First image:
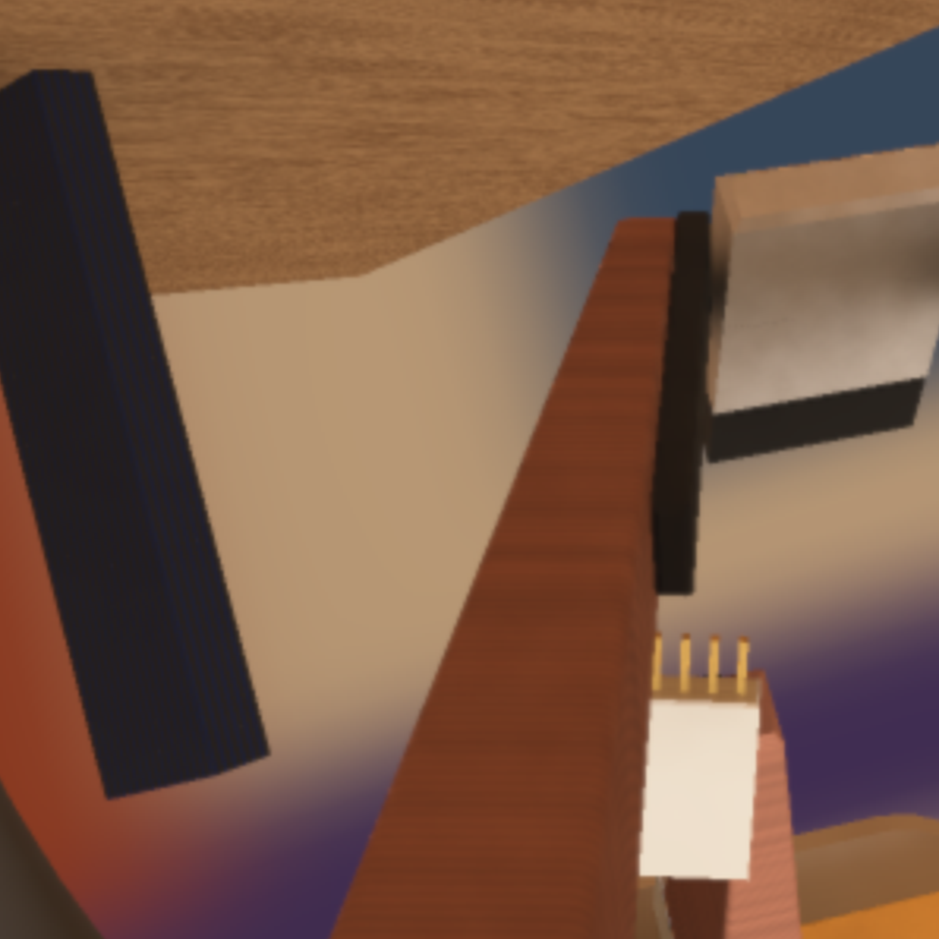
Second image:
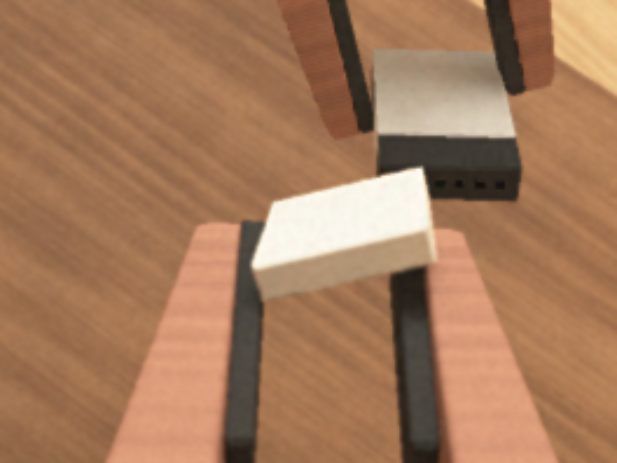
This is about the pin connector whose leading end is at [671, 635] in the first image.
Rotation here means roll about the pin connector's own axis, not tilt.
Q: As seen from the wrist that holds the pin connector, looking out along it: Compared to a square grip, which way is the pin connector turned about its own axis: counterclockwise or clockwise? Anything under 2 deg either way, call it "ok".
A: Counterclockwise
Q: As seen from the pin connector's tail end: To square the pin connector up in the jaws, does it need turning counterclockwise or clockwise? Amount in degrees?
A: 16 deg clockwise
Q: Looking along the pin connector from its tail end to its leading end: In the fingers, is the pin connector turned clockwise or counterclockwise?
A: Counterclockwise
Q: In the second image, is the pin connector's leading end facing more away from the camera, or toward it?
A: Away
